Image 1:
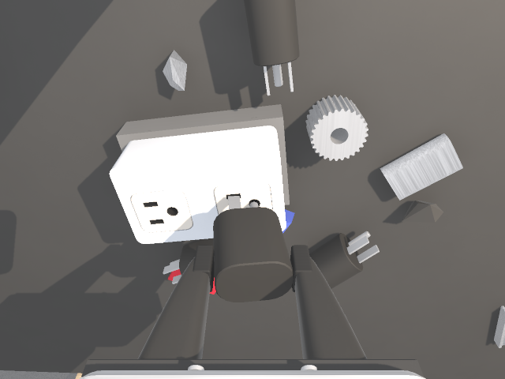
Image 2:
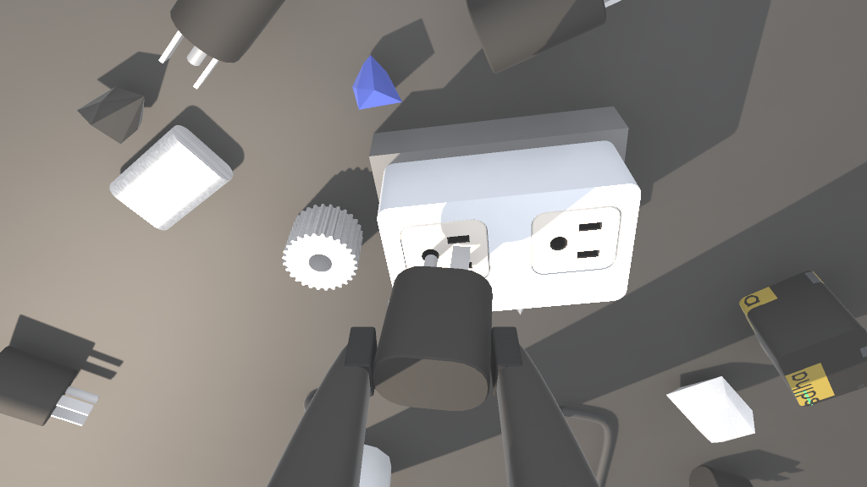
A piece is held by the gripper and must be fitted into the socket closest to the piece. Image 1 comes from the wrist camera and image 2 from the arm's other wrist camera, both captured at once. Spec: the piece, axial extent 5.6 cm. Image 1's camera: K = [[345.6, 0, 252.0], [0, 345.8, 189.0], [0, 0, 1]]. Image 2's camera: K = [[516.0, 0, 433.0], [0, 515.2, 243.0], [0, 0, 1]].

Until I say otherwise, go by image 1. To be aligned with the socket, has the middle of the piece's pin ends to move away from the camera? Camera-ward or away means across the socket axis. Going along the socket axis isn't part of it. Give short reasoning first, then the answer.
Image 1: tip at (243, 205), socket at (244, 204)
Image 2: tip at (447, 259), socket at (446, 254)
Let g be the gap along the axis, d the offset away from image 1's camera, and s the offset to the right in image 1
s ≈ -0.4 mm
In image 1 it looks 0.4 mm out along the axis: 0.6 g + 0.8 d = 0.4
In image 2 it looks 2.0 mm out along the axis: 0.63 g - 0.77 d - 0.07 s = 2.0
Solving: g = 2.0 mm, d = -1.0 mm
Answer: Yes

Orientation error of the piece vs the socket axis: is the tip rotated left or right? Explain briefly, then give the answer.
Tip at (243, 205)
50 mm back along its center line: (253, 273)
If it were straight, that would be at (240, 274)
The difference has a component of 13.0 px right
At about 2.28 px/mm, that's 13.0 / 2.28 = 5.7 mm
Its back end leans asin(5.7 / 50) = 7° that way, so its tip points left
Answer: Left

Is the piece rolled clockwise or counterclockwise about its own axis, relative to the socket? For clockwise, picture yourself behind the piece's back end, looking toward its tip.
Clockwise
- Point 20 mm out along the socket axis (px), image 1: (243, 228)
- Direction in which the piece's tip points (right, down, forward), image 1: [-0.11, -0.56, 0.82]
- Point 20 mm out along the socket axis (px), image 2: (447, 291)
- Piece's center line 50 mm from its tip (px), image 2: (432, 369)
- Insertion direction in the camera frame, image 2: [0.00, -0.61, 0.79]
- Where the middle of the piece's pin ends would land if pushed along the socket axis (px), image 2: (447, 256)
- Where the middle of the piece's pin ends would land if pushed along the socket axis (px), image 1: (243, 203)

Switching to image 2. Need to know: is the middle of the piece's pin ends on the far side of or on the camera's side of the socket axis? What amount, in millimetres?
Far side, 1.0 mm

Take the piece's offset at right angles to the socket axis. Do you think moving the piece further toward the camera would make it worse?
No
